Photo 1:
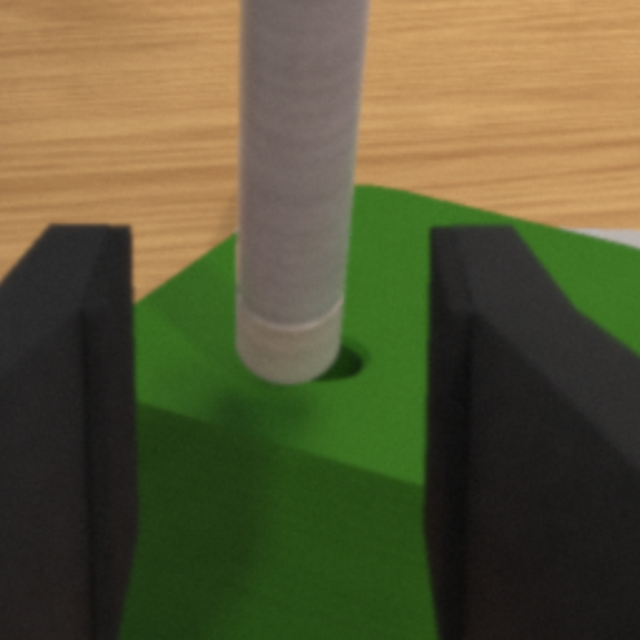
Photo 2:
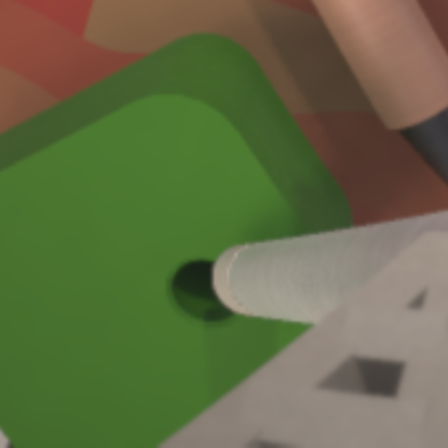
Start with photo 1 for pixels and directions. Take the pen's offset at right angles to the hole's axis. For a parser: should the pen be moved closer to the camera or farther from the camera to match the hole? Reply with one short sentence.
It should be moved farther from the camera.
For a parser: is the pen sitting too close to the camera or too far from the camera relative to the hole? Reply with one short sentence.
It is too close to the camera.
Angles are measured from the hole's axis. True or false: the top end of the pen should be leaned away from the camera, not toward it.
True
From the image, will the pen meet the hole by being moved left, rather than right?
No
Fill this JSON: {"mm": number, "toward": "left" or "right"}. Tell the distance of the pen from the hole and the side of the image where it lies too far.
{"mm": 3, "toward": "left"}
